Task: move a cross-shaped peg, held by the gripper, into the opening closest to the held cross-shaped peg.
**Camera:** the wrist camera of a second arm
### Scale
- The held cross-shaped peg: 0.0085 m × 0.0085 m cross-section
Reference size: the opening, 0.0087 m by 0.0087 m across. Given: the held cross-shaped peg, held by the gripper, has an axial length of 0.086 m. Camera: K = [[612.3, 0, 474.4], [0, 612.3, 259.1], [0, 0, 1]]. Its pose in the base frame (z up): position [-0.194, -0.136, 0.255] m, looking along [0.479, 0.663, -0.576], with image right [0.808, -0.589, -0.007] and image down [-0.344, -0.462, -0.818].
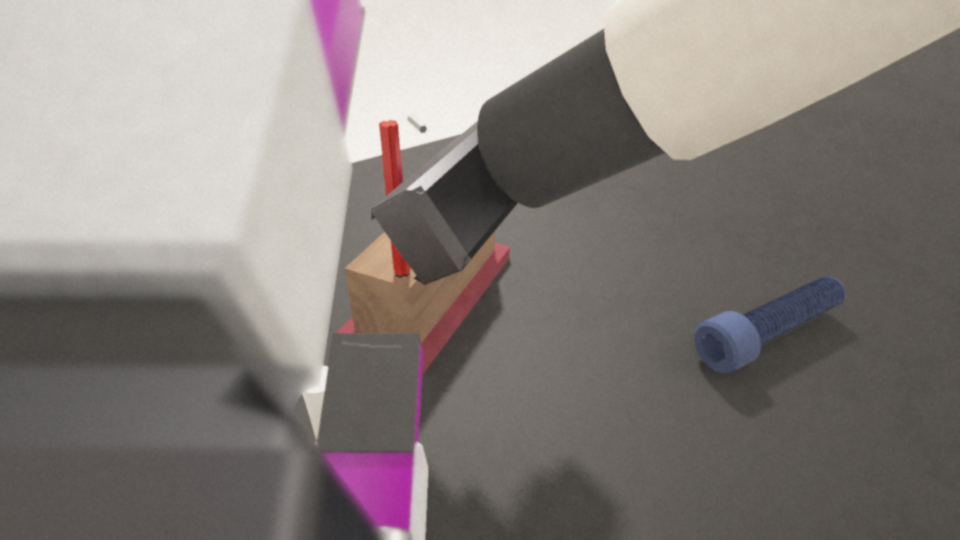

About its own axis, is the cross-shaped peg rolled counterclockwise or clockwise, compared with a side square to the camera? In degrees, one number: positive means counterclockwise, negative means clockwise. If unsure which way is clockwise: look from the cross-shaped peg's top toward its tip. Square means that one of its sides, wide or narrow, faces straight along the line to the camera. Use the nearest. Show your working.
Across its tip, its midline runs from [395, 269] to [408, 273]
Square to the camera, that would run from [394, 271] to [409, 270]
So it's rolled about 34° clockwise
Answer: -34

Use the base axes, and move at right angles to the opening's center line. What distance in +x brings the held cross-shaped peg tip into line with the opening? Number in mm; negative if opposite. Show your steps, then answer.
Move right ≈ -0.1 mm, along [0.89, -0.46, 0.00]
Move away from the camera ≈ 0.0 mm, along [0.46, 0.89, 0.00]
x: -0.1 × 0.89 + 0.0 × 0.46 = -0.1 mm
Answer: -0.1

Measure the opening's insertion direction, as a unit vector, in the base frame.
[0.00, 0.00, -1.00]

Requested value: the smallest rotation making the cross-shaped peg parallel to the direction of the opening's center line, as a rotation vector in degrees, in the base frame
[0, 0, 0]

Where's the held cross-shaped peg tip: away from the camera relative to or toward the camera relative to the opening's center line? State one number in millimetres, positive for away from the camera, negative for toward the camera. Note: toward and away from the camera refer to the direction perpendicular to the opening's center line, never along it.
0.0

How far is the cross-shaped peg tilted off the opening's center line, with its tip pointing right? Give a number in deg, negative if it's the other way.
0

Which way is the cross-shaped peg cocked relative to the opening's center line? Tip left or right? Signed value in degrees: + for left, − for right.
0

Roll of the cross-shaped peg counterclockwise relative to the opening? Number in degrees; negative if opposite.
0

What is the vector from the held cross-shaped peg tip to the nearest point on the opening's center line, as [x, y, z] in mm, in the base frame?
[-0.1, 0.0, 0.0]
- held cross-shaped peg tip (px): [402, 271]
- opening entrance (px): [402, 273]
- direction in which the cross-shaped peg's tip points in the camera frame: [0.01, 0.82, 0.58]
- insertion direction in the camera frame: [0.01, 0.82, 0.58]
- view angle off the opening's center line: 54°
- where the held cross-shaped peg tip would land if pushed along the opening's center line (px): [402, 272]
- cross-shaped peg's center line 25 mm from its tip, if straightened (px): [398, 232]
